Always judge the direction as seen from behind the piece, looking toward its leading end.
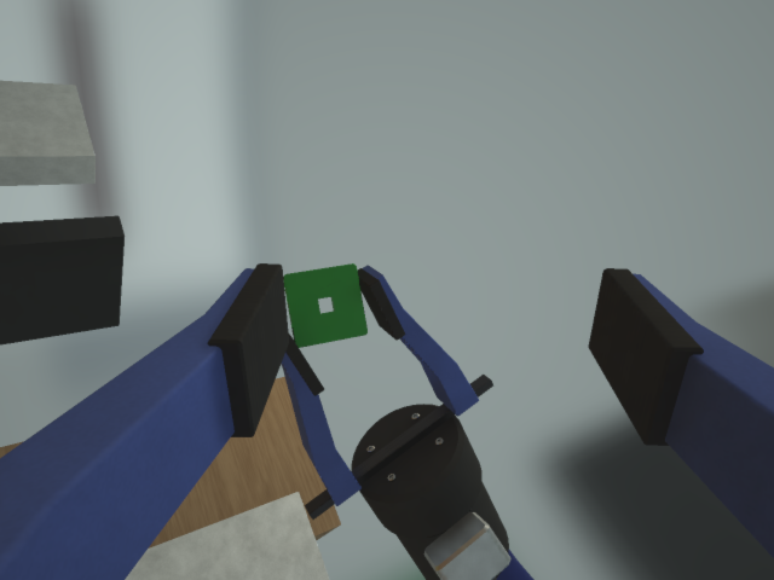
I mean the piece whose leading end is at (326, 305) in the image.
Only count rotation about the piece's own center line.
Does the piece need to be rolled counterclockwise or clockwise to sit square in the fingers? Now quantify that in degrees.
Clockwise, 23°
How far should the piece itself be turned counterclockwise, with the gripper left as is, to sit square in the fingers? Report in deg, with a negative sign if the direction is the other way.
-23
